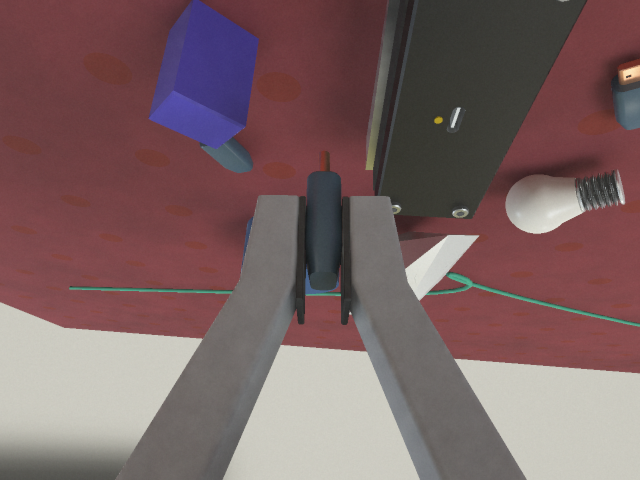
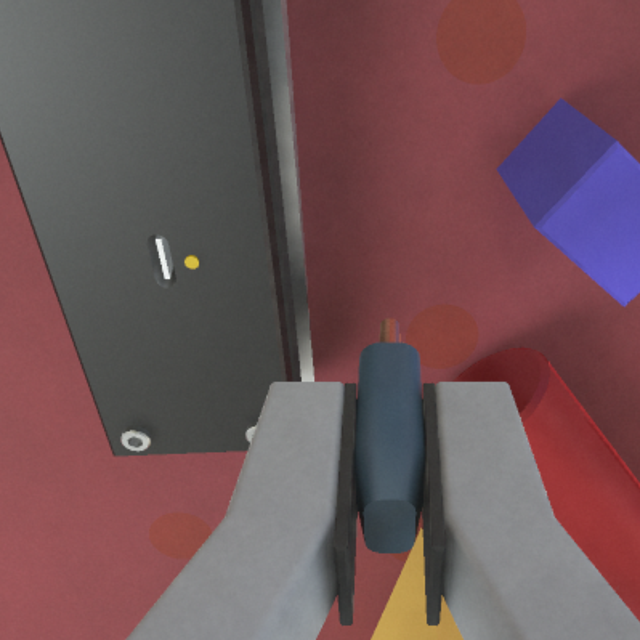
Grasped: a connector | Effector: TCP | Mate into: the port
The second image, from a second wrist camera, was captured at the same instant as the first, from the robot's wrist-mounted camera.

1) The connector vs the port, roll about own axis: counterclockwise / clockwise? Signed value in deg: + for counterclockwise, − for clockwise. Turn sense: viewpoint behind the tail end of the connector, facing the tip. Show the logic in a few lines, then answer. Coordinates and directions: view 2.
Across its tip, its midline runs from [380, 343] to [399, 343]
Matched to the port, that would run from [380, 343] to [399, 343]
So it's rolled about 0°
Answer: 0
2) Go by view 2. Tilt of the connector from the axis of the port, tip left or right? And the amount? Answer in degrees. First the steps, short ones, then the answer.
Tip at [389, 343]
20 mm back along its center line: [389, 455]
If it were straight, that would be at [400, 456]
The difference has a component of 10.2 px left
At about 9.04 px/mm, that's 10.2 / 9.04 = 1.1 mm
Its tail end leans asin(1.1 / 20) = 3° that way, so its tip points right
Answer: 3° right
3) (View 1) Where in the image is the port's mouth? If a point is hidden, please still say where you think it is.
[455, 120]
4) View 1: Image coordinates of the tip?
[324, 162]
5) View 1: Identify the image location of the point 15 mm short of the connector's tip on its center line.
[323, 217]
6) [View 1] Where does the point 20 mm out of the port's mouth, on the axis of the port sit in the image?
[463, 184]
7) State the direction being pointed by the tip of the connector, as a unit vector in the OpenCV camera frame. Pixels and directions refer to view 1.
[0.01, -0.86, 0.51]
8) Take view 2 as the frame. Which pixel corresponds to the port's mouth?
[161, 262]
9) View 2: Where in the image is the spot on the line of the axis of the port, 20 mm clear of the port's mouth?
[133, 348]
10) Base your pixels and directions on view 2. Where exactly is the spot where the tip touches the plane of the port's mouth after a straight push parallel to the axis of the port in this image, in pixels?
[382, 269]
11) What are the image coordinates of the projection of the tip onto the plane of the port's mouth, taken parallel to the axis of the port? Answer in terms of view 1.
[328, 106]
